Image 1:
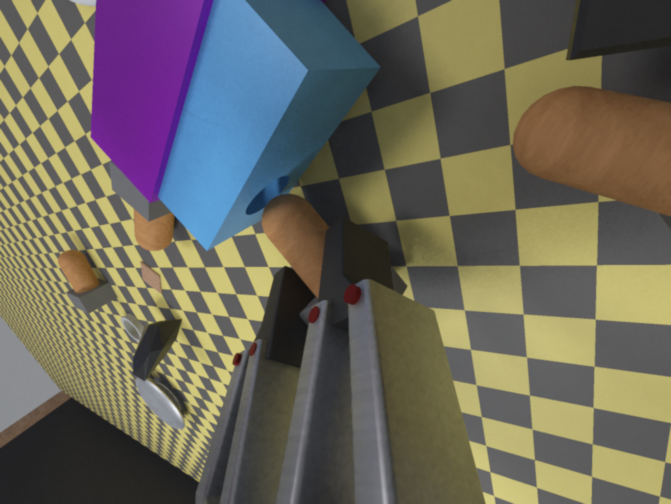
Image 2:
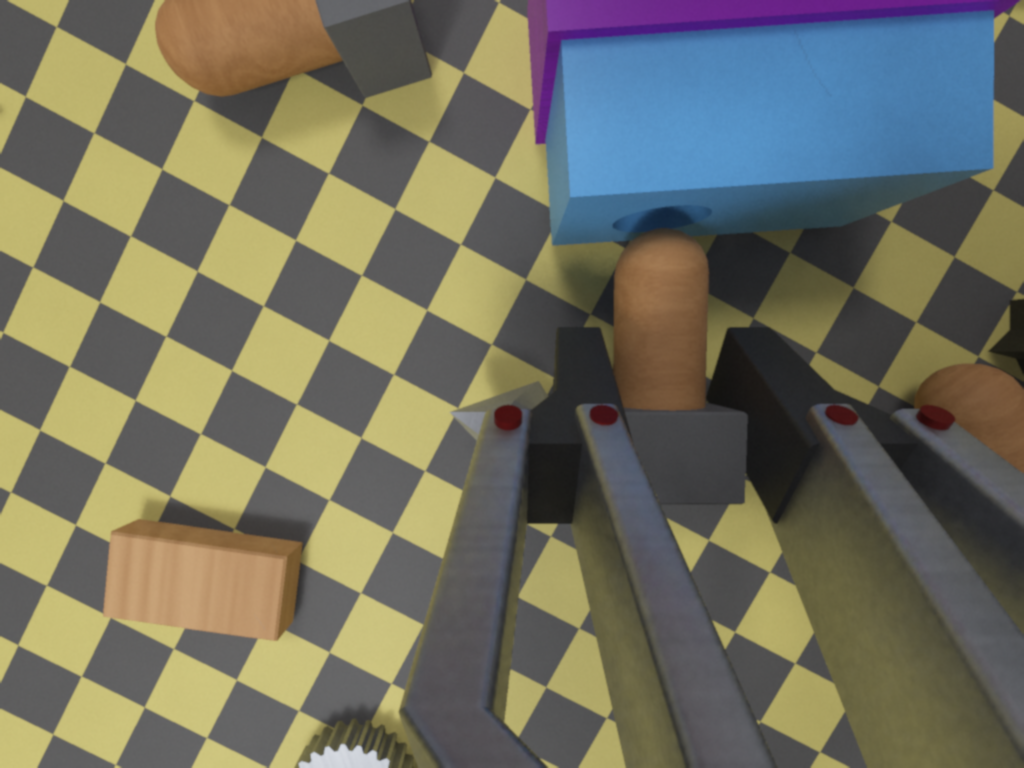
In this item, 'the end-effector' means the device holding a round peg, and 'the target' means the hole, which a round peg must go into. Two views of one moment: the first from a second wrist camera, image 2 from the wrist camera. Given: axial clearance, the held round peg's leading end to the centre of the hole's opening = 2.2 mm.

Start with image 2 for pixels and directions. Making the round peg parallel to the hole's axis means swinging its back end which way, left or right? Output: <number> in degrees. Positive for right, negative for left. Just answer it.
4
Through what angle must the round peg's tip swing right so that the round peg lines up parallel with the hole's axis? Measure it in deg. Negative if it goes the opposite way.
-4
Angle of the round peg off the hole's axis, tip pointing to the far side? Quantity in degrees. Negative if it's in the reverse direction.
1
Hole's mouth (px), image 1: (268, 195)
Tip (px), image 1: (272, 200)
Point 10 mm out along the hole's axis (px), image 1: (286, 215)
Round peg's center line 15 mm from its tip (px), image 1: (297, 231)
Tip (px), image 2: (661, 230)
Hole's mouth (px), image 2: (660, 220)
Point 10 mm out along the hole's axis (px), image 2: (662, 265)
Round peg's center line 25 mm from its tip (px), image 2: (658, 343)
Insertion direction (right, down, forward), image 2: [-0.07, -1.00, -0.07]
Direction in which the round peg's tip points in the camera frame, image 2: [0.00, -1.00, -0.06]
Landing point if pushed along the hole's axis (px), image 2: (660, 220)
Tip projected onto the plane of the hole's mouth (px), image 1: (268, 195)
